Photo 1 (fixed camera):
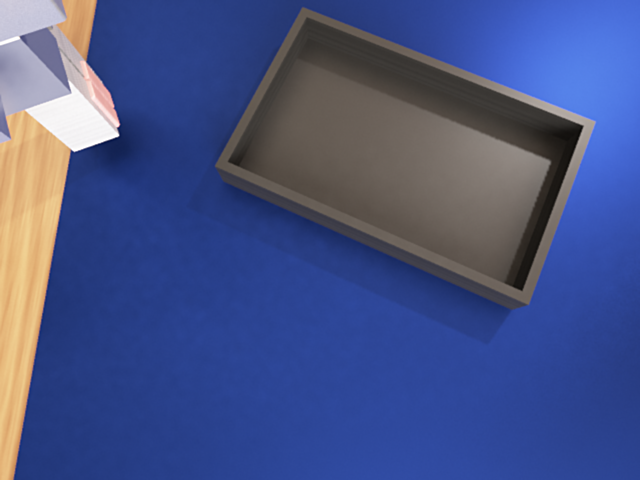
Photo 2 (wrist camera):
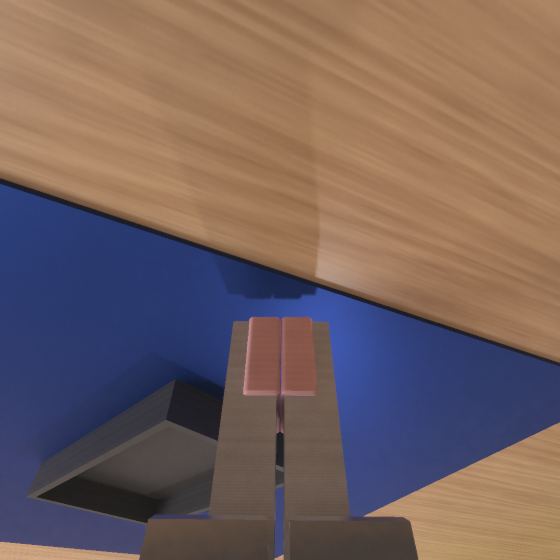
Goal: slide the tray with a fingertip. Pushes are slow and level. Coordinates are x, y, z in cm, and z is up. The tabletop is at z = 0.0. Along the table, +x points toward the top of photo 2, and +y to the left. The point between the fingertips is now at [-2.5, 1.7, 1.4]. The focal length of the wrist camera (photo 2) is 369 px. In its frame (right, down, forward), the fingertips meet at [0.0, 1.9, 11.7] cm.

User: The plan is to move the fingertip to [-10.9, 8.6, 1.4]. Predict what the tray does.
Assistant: It slides, and turns counterclockwise by about 20° (seen from above).

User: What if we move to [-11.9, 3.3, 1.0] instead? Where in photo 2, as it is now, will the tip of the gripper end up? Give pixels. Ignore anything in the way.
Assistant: [248, 449]
